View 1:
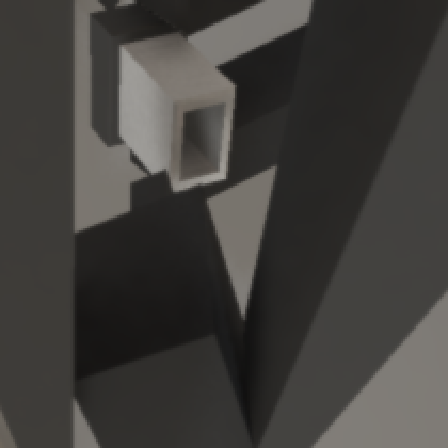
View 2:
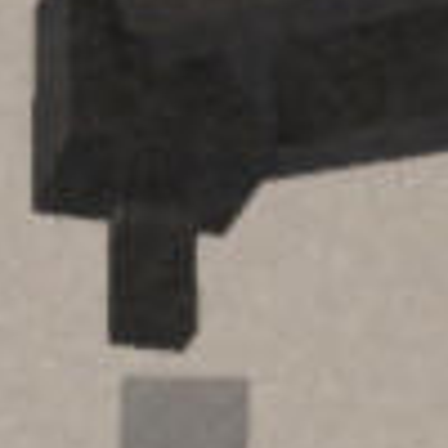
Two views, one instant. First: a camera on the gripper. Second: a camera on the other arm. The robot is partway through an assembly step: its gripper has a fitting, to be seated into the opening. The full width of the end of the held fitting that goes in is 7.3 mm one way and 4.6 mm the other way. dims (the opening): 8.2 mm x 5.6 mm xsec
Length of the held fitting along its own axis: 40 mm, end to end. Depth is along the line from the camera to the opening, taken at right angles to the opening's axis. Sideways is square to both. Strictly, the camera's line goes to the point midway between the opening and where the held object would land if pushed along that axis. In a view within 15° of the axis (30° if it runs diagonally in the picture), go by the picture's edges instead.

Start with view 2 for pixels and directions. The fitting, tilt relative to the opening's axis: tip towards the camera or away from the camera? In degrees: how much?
towards, 22°
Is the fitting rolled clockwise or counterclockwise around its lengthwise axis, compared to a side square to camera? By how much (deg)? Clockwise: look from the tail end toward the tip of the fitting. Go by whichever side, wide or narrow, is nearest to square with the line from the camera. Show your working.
Across its tip, its midline runs from [114, 335] to [191, 344]
Square to the camera, that would run from [113, 340] to [193, 339]
So it's rolled about 17° counterclockwise
=> counterclockwise, 17°
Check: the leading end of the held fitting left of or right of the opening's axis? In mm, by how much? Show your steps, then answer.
Tip at [153, 340], opening at [188, 376]
Gap along the axis ≈ 3.4 mm
Pushed straight in, it lands at [152, 377]
Its miss has a component of 36.0 px left
Scale that way ≈ 11.27 px/mm
Offset = 36.0 / 11.27 = 3.2 mm
=> left, 3.2 mm
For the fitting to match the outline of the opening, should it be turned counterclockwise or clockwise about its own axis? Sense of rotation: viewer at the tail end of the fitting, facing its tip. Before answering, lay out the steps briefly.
Across its tip, its midline runs from [114, 335] to [191, 344]
Matched to the opening, that would run from [113, 342] to [193, 338]
So it's rolled about 22° counterclockwise
=> clockwise
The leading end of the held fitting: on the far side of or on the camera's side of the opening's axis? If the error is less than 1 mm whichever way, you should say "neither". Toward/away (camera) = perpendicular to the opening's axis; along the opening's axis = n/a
far side
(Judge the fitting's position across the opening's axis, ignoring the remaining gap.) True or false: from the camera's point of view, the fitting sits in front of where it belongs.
False
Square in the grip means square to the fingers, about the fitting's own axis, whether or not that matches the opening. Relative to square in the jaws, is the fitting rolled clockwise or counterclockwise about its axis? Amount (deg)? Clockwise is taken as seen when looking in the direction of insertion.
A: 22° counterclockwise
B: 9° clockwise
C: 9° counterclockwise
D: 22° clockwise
A
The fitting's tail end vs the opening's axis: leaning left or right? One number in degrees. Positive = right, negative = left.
-3
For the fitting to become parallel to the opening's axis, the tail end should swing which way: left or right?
right
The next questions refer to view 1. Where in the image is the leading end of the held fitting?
[157, 200]
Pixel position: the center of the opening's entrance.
[202, 142]
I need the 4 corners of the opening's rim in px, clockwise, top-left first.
[183, 112], [226, 102], [219, 172], [179, 182]
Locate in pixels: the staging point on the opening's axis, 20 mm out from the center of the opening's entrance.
[276, 223]
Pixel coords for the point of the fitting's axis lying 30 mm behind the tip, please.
[165, 368]
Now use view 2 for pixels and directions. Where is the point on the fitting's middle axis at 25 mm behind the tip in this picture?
[149, 105]
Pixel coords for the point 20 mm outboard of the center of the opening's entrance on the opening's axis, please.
[195, 145]
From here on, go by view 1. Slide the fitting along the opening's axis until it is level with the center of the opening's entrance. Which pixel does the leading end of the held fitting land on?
[146, 187]
